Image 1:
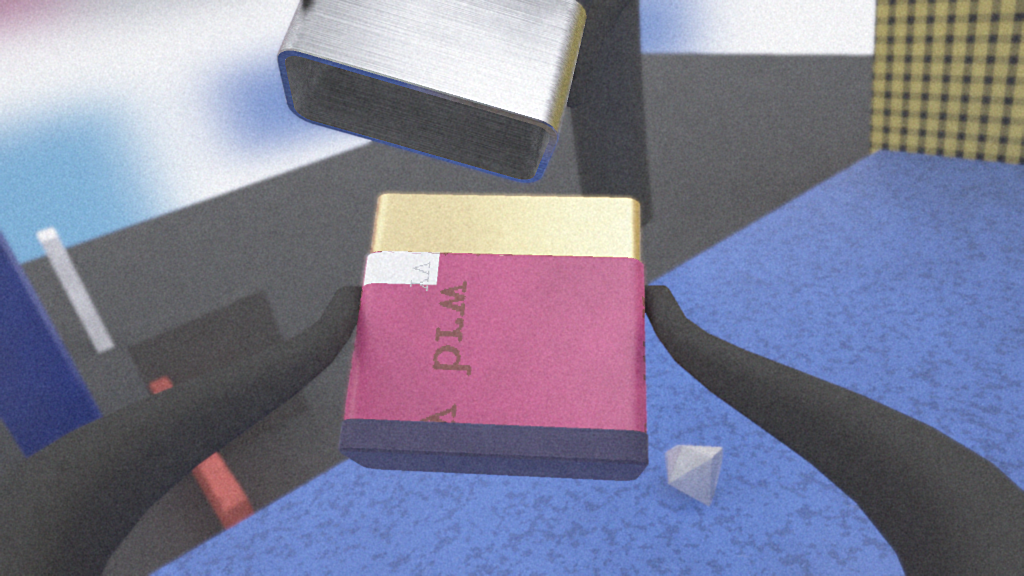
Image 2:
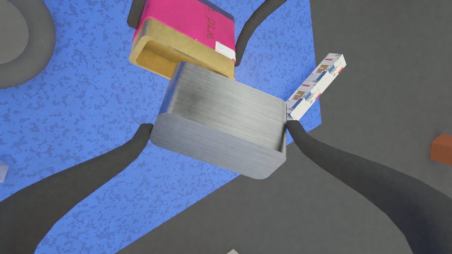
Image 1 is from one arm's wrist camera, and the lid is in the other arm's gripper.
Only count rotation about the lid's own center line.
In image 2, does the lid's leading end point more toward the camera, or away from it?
Away

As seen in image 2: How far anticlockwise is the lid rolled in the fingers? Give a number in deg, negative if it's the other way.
-22
